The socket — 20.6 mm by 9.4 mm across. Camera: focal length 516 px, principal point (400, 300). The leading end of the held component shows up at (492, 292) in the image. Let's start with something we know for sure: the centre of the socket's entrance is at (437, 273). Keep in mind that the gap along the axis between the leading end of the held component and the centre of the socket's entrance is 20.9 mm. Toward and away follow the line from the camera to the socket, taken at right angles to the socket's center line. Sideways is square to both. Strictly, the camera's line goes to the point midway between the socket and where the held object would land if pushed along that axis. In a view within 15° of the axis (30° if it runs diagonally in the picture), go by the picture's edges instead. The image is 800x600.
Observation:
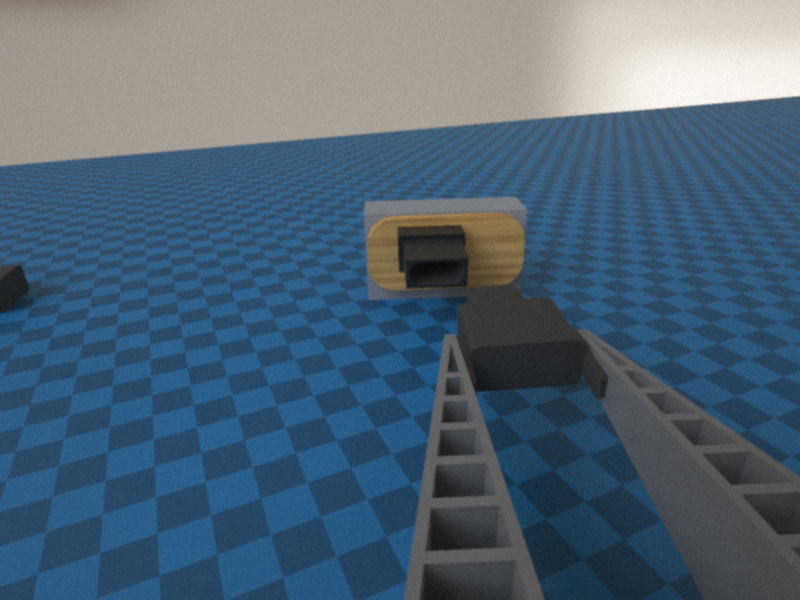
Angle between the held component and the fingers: 0.1°
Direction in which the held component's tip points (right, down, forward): [-0.04, -0.44, 0.90]
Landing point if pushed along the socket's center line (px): (480, 269)
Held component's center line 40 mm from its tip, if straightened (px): (521, 356)
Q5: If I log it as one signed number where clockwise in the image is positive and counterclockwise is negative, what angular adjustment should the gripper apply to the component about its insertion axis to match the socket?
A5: 2.3°
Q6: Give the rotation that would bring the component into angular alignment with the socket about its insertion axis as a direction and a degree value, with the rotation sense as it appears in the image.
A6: clockwise 2.3 deg
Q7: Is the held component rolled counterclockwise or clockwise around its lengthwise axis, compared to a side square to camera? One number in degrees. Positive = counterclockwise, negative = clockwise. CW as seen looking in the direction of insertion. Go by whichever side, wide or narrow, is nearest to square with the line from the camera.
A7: -23.1
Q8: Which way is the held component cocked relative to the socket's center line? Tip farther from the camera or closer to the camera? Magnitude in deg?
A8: 0.0°
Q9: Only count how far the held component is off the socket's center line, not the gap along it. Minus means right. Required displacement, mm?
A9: 16 mm
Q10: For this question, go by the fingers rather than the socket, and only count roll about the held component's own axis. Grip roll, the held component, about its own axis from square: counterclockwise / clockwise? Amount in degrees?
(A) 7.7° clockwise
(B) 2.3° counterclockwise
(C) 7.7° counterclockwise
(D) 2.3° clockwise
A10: B
